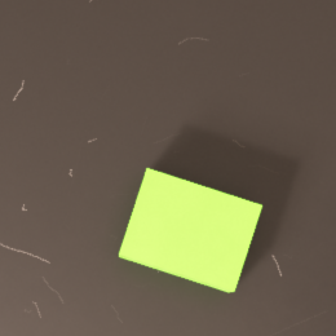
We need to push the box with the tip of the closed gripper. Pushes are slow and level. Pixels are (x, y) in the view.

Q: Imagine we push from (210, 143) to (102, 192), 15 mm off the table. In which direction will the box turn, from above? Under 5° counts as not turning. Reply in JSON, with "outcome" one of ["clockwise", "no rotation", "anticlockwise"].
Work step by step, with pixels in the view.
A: In the view, it goes mostly left.
The center of mass is at (188, 231).
The push's line passes above the center of mass.
Pushing left, above the center of mass, turns it counterclockwise.
Answer: {"outcome": "anticlockwise"}
